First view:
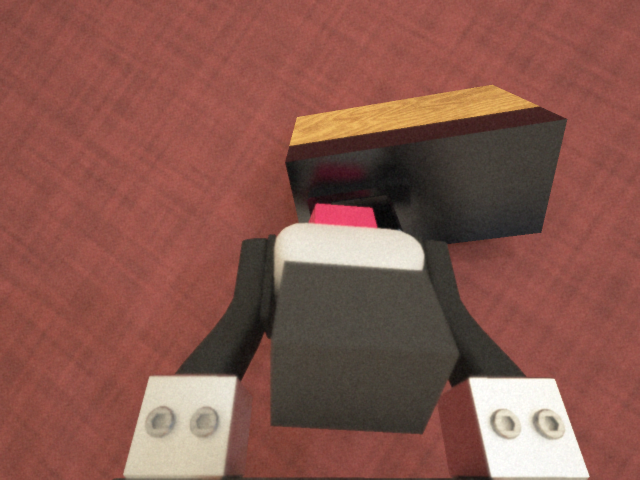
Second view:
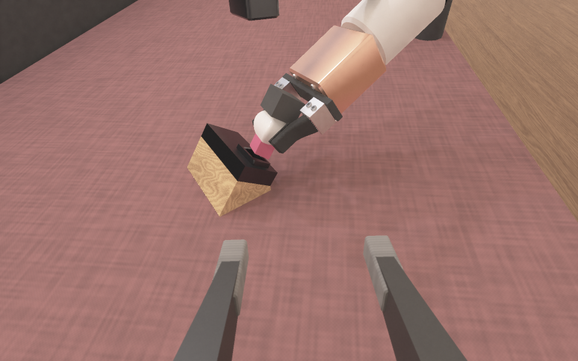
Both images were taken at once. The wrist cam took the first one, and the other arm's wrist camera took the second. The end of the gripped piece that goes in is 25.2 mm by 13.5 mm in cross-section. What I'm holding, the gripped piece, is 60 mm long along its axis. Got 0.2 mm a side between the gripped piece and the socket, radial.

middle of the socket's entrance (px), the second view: (254, 153)
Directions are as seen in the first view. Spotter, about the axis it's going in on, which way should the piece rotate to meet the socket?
Counterclockwise
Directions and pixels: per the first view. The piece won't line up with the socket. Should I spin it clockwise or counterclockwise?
Spin it 14° counterclockwise.
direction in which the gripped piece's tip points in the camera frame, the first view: [0.01, -0.55, 0.84]
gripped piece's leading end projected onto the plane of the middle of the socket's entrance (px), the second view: (255, 156)
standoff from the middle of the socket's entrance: 0.0052 m
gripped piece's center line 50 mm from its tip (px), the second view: (282, 103)
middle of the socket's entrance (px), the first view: (360, 218)
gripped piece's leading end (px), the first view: (341, 223)
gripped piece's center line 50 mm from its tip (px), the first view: (351, 349)
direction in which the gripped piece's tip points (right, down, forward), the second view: [-0.47, 0.83, 0.31]
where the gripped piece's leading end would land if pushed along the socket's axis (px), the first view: (341, 215)
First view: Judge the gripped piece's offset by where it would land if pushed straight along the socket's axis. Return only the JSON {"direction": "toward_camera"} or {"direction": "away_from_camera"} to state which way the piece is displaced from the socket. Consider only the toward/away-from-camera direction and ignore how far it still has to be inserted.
{"direction": "toward_camera"}
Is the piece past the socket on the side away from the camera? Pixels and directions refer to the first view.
No
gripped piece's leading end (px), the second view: (258, 151)
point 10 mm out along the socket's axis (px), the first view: (363, 234)
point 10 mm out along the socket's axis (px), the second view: (259, 144)
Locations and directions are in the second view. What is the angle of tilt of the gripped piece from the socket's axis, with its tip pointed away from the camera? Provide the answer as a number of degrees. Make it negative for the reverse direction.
0
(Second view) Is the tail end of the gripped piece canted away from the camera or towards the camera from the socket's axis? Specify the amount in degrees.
0 deg
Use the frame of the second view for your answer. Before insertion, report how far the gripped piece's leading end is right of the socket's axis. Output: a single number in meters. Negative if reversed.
0.0025
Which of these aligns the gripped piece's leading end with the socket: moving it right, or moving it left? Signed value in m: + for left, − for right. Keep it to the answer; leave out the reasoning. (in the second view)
0.0025
